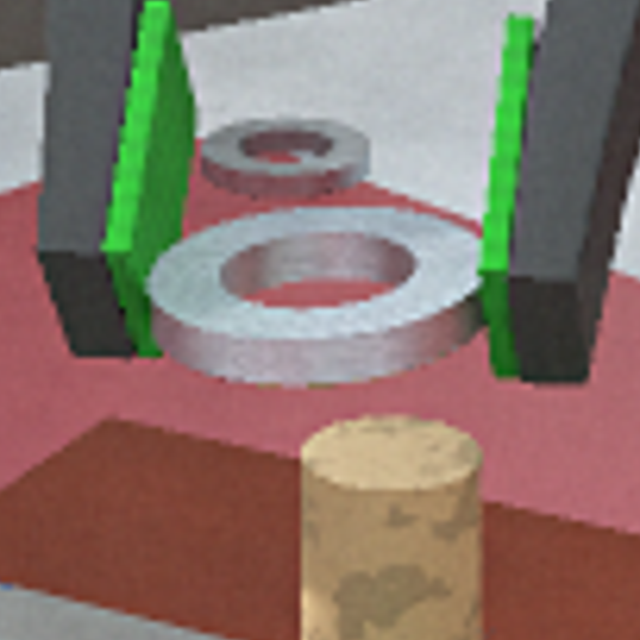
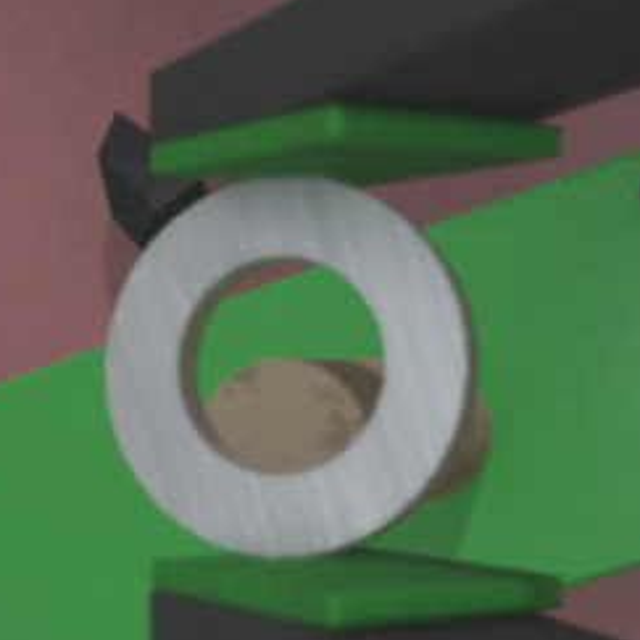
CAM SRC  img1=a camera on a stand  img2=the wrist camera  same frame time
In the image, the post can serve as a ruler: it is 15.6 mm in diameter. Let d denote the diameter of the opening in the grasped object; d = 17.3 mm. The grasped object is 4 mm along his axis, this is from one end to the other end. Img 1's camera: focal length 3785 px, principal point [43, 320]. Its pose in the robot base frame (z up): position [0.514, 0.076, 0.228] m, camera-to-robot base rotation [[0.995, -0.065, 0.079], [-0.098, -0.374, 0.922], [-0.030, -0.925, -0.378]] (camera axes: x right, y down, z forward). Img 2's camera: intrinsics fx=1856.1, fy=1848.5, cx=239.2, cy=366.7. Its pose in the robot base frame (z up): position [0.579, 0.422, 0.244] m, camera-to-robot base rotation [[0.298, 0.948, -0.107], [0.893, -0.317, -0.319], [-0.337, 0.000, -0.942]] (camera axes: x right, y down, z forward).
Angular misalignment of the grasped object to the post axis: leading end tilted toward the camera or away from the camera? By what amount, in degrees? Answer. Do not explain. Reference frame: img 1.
away, 1 degree
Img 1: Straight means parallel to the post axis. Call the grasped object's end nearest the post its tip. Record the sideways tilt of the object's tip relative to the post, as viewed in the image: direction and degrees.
Right, 4°
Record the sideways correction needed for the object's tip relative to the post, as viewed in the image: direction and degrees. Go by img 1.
Left, 4°
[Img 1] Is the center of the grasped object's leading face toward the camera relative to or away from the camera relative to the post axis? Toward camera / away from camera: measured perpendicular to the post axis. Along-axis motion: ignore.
away
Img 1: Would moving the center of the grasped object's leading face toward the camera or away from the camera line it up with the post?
toward
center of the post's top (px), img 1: [391, 453]
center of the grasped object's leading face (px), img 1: [320, 316]
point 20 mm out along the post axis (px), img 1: [392, 238]
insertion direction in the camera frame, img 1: [0.03, 0.93, 0.38]
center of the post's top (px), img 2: [281, 448]
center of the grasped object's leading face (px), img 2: [298, 368]
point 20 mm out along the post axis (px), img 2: [198, 459]
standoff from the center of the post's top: 10.4 mm
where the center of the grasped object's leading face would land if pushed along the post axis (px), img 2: [335, 368]
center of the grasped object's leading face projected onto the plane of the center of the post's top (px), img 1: [321, 425]
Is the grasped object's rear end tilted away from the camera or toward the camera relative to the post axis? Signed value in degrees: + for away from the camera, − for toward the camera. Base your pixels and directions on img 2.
1
